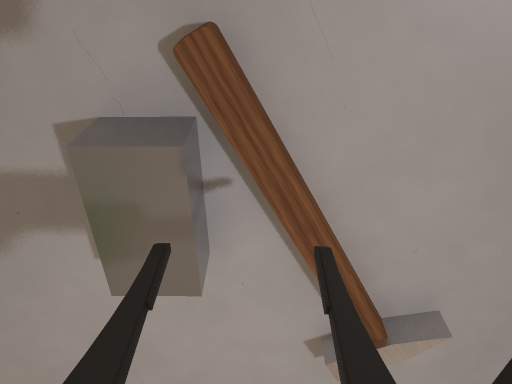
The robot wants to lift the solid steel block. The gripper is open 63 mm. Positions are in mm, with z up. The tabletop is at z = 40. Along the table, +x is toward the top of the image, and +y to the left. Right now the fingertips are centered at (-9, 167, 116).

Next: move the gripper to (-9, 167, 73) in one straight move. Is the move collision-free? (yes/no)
no

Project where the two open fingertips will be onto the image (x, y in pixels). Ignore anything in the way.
(187, 194) and (304, 197)

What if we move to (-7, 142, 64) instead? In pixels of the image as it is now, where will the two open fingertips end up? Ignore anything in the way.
(235, 184) and (348, 186)

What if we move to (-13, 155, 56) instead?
(214, 184) and (321, 186)

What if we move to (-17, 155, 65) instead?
(212, 198) and (322, 201)

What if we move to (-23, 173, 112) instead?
(163, 263) and (297, 265)
